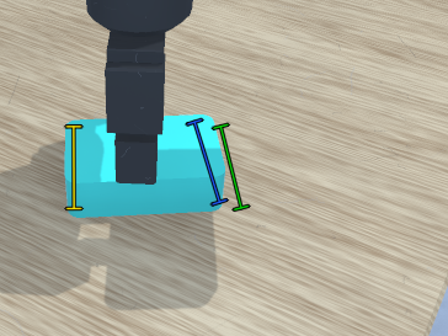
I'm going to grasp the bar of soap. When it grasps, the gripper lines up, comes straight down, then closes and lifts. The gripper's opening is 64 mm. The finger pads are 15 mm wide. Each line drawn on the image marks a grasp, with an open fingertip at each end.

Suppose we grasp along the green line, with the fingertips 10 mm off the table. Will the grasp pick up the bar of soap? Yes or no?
No
